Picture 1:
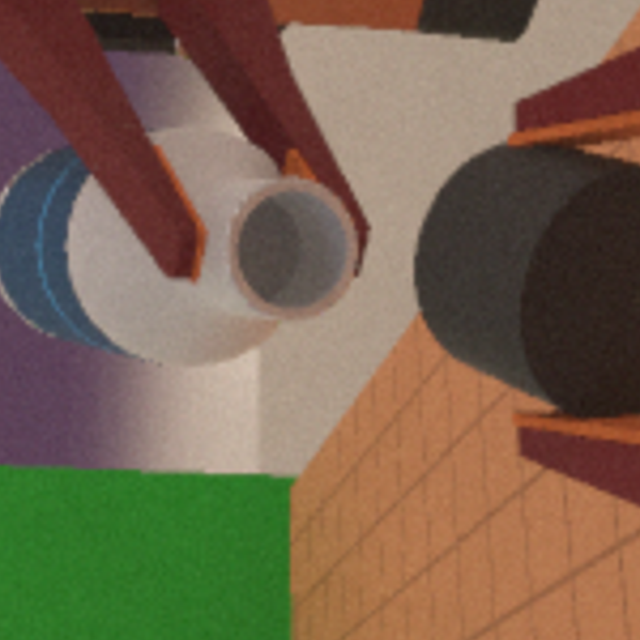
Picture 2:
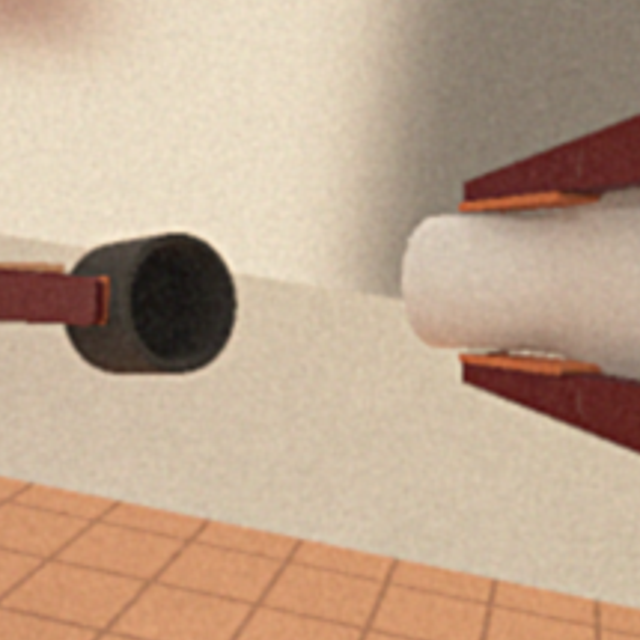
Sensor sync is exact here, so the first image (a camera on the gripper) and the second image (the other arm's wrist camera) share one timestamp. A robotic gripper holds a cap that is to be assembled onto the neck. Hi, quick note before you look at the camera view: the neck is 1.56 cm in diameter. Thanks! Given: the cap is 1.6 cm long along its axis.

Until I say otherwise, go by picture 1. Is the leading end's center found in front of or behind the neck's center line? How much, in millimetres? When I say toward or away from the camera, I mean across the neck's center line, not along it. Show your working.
Picture 1: leading end at (514, 256), neck at (293, 249)
Picture 2: leading end at (182, 302), neck at (435, 282)
Let g be the gap along the axis, d the offset away from picture 1's camera, and s the offset downward in picture 1
s ≈ 0.0 mm
In picture 1 it looks 18.8 mm out along the axis: 0.38 g + 0.93 d = 18.8
In picture 2 it looks 35.7 mm out along the axis: 0.86 g - 0.02 d - 0.52 s = 35.7
Solving: g = 41.6 mm, d = 3.2 mm
So: Behind, 3.2 mm
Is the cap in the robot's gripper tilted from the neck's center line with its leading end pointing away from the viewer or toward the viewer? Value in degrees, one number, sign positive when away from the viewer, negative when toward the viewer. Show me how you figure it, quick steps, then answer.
Leading end at (514, 256)
10 mm back along its center line: (584, 281)
If it were straight, that would be at (578, 258)
The difference has a component of 8.2 px away from the viewer
At about 10.69 px/mm, that's 8.2 / 10.69 = 0.8 mm
Its rear end leans asin(0.8 / 10) = 5° that way, so its leading end points toward the viewer
So: -5
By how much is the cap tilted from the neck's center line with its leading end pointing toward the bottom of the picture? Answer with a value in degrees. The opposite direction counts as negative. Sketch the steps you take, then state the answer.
Leading end at (514, 256)
10 mm back along its center line: (584, 281)
If it were straight, that would be at (578, 258)
The difference has a component of 22.2 px toward the bottom of the picture
At about 12.6 px/mm, that's 22.2 / 12.6 = 1.8 mm
Its rear end leans asin(1.8 / 10) = 10° that way, so its leading end points toward the top of the picture
So: -10
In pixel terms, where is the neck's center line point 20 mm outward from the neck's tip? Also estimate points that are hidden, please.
(371, 252)
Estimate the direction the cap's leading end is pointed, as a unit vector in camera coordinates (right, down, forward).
[-0.49, -0.19, 0.85]
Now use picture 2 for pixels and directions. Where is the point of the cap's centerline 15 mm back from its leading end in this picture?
(124, 307)
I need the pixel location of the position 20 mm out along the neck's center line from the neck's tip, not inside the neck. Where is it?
(303, 281)
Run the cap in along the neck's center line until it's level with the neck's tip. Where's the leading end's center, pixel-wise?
(436, 308)
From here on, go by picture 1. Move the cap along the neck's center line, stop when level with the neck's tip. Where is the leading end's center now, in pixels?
(320, 251)
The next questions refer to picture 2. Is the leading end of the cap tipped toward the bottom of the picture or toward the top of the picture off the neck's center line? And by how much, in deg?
Up, 4 degrees
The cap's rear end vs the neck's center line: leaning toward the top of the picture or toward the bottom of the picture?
Down
